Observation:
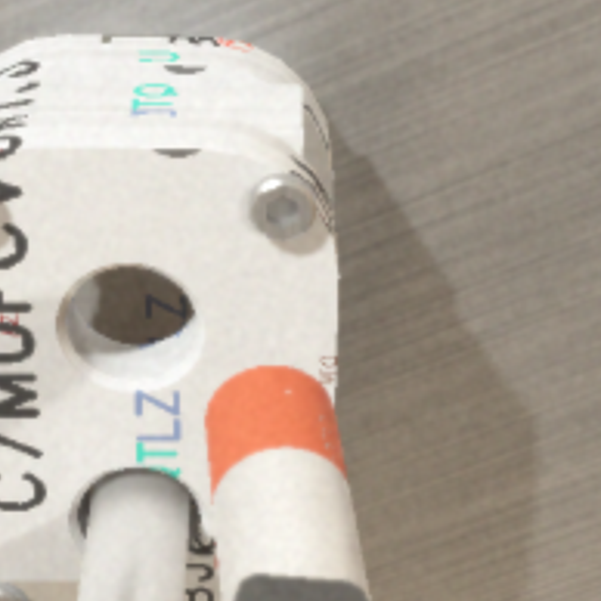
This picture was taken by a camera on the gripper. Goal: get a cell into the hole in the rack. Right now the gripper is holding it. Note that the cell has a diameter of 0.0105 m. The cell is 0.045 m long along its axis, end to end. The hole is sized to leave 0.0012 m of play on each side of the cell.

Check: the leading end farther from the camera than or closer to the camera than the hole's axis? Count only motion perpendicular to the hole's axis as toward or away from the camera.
closer
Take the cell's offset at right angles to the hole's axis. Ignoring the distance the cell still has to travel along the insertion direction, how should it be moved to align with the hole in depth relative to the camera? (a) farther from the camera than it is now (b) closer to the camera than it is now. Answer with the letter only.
a
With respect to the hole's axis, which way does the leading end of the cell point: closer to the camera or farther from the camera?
closer
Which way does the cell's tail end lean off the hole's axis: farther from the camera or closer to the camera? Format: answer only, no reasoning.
farther
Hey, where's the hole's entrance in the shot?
(131,329)
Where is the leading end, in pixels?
(269,416)
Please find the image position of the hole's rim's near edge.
(133,271)
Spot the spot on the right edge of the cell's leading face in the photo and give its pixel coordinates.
(331,417)
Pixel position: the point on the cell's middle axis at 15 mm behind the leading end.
(285,531)
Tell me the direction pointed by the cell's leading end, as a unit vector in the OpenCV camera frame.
[-0.11, -0.59, 0.80]
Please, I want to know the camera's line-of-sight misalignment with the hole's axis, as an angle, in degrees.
30 degrees
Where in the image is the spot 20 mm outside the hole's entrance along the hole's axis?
(117,441)
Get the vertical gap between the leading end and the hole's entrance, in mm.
33 mm
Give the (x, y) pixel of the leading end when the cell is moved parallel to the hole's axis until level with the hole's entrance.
(269,227)
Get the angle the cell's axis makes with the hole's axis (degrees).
5 degrees
